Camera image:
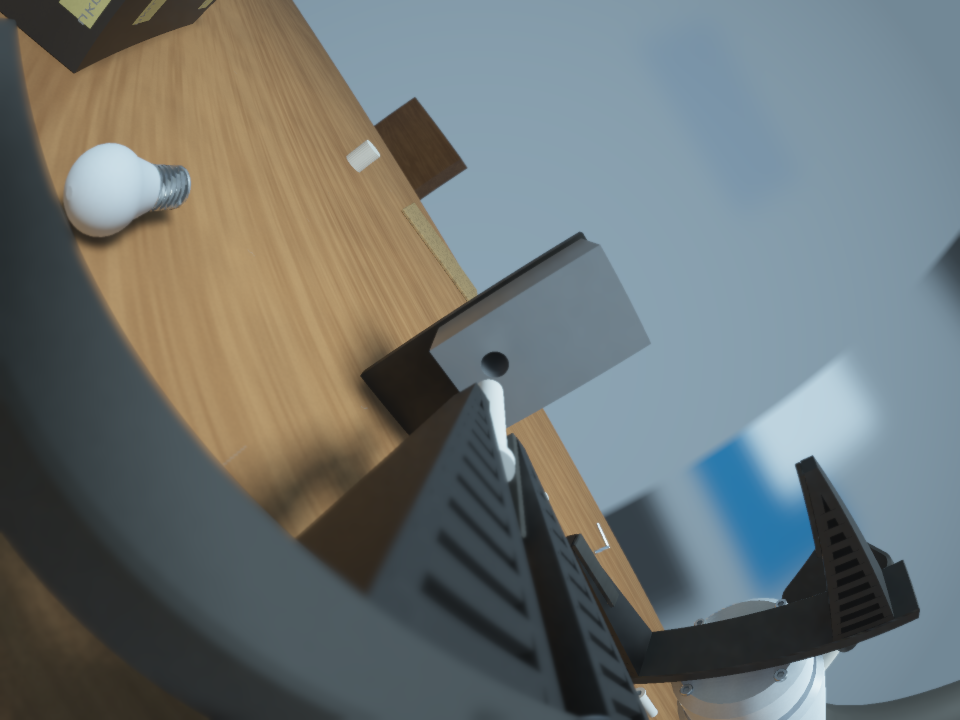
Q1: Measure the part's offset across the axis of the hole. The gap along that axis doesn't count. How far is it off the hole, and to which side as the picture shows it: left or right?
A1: 1.9 mm to the left
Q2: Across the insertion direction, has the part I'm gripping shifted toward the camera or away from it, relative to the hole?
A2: It has shifted away from the camera.
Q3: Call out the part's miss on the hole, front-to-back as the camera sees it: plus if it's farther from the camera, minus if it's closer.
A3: +3.9 mm
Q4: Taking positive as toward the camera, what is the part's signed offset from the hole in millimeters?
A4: -3.9 mm
